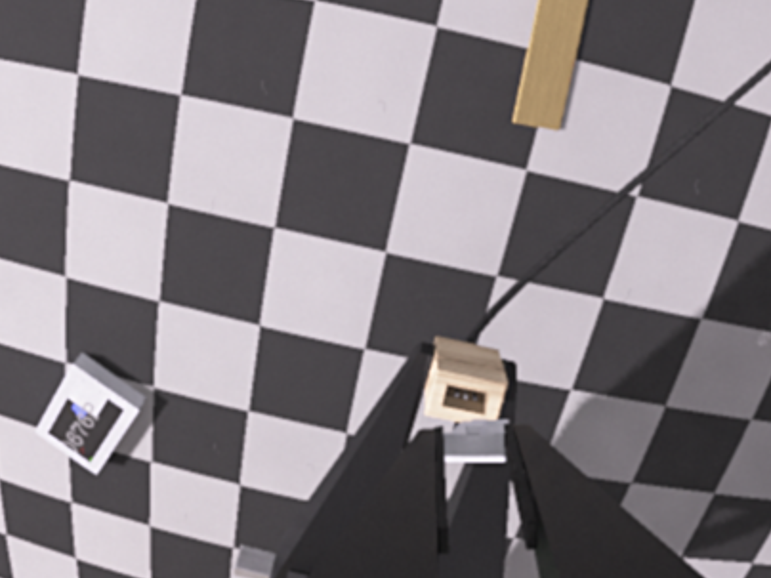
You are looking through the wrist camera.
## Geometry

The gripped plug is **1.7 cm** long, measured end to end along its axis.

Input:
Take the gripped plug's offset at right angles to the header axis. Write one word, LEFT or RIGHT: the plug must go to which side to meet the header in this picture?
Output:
LEFT
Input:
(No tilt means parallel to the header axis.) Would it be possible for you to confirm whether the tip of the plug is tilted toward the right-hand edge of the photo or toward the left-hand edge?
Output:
It is tilted toward the right-hand edge.
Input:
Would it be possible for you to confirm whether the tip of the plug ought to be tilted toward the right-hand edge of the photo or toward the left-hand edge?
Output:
It ought to be tilted toward the left-hand edge.
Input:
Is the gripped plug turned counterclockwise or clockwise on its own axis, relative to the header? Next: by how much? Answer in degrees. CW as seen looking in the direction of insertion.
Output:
Counterclockwise, 16°
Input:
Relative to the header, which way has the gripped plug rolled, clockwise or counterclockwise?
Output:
Counterclockwise
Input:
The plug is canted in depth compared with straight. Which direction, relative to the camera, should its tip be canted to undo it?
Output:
Toward the camera
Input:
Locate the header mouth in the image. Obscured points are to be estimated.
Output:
(466, 400)
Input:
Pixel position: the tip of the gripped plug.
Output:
(485, 431)
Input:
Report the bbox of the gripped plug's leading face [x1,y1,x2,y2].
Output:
[462, 419, 508, 442]
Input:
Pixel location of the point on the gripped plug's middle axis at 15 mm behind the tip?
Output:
(475, 445)
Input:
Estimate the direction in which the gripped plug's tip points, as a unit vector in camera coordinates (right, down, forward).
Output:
[0.18, 0.10, 0.98]
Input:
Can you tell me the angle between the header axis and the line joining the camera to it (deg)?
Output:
23°
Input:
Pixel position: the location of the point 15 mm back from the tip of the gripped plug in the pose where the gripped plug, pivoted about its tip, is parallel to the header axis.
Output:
(491, 466)
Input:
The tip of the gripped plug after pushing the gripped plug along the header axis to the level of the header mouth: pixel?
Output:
(480, 398)
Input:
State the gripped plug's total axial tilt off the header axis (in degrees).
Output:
18°
